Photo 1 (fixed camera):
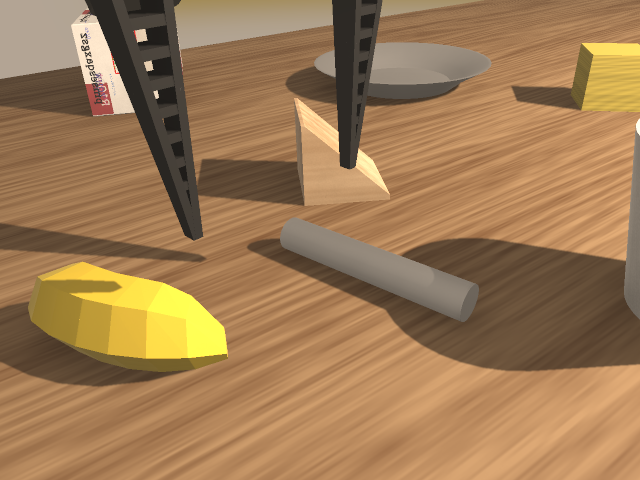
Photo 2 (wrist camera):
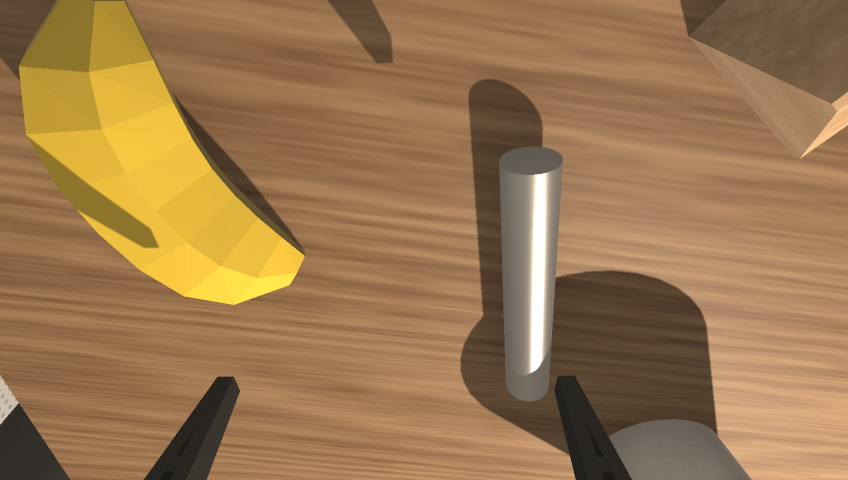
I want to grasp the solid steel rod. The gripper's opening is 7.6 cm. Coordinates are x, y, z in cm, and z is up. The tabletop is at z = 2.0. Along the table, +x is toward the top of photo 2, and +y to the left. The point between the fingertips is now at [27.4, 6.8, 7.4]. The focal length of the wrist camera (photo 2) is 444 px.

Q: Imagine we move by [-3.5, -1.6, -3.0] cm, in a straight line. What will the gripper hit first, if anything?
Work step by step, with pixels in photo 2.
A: Path of the gripper's tip: [395, 383] to [453, 372]
Height above the table: 5.4 cm to 2.4 cm
Nothing is in the way.
Answer: Nothing
